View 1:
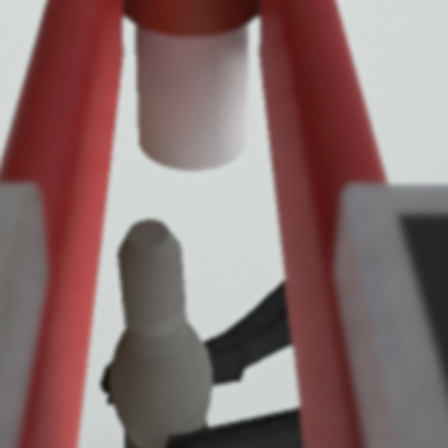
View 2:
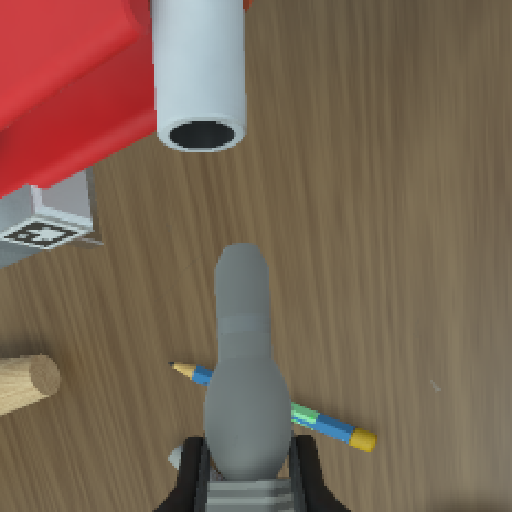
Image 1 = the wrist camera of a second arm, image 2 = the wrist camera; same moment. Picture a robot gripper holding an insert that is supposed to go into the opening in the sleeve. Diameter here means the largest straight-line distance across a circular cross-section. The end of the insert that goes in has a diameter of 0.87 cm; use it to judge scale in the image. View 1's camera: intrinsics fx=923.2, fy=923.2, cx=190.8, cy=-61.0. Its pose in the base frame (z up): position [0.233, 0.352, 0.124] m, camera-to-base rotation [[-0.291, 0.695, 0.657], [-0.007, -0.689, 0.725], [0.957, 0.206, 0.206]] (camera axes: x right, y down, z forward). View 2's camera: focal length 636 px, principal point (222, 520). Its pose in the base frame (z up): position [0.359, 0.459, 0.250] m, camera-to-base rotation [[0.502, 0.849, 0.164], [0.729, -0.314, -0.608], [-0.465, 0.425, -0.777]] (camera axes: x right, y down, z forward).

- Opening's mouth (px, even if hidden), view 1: (192, 141)
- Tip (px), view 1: (147, 232)
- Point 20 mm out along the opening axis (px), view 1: (194, 273)
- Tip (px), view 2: (240, 248)
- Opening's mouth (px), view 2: (201, 135)
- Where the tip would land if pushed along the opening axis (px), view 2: (237, 143)
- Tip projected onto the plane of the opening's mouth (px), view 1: (144, 131)
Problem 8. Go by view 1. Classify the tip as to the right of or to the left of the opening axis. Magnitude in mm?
5.9 mm left
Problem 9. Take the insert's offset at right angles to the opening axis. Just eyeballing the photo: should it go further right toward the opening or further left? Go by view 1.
It should go further right.
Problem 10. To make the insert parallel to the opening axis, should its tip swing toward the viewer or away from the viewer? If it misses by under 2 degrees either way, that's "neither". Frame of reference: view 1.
Away
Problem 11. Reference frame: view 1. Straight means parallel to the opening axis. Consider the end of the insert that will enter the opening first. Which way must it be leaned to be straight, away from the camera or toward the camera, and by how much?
Away from the camera, 3°
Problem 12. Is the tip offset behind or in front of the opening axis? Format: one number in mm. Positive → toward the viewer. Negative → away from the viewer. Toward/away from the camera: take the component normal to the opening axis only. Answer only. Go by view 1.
-2.6
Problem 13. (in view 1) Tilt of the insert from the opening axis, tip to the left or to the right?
Left
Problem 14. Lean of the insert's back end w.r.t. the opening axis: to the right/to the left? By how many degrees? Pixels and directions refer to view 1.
3 degrees right
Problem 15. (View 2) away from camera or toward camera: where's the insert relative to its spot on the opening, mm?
away from camera, 3.4 mm
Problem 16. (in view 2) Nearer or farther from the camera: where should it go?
nearer
